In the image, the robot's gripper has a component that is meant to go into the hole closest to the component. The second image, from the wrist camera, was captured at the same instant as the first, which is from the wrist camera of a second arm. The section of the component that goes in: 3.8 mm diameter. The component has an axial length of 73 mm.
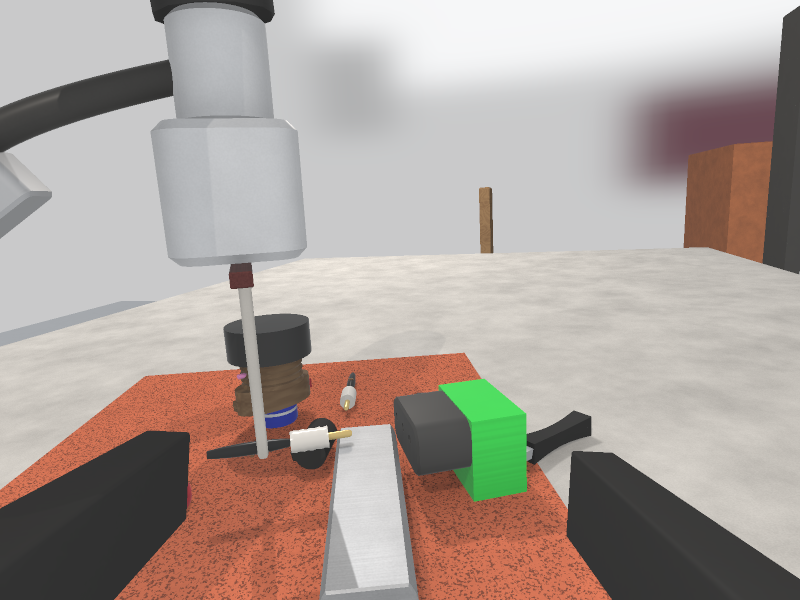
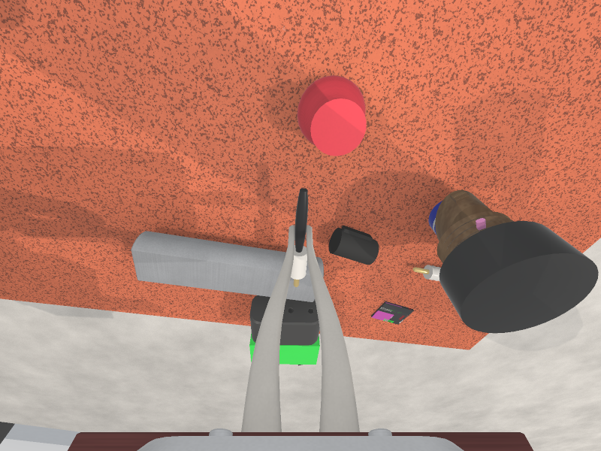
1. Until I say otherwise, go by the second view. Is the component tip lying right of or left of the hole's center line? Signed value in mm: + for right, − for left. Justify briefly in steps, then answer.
Tip at (296, 285), hole at (290, 310)
Gap along the axis ≈ 27.3 mm
Pushed straight in, it lands at (294, 310)
Its miss has a component of 3.5 px right
Scale that way ≈ 1.36 px/mm
Offset = 3.5 / 1.36 = 2.6 mm
So: 2.6
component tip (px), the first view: (351, 432)
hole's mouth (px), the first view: (402, 427)
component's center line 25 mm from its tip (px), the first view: (304, 440)
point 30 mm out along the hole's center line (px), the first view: (347, 435)
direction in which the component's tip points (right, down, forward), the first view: [0.97, -0.10, 0.21]
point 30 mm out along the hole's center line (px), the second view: (292, 282)
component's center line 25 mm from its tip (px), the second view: (298, 258)
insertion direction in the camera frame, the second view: [-0.06, 0.81, 0.59]
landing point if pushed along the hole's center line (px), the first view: (401, 425)
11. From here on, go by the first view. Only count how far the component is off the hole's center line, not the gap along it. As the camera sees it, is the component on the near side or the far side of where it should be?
the far side
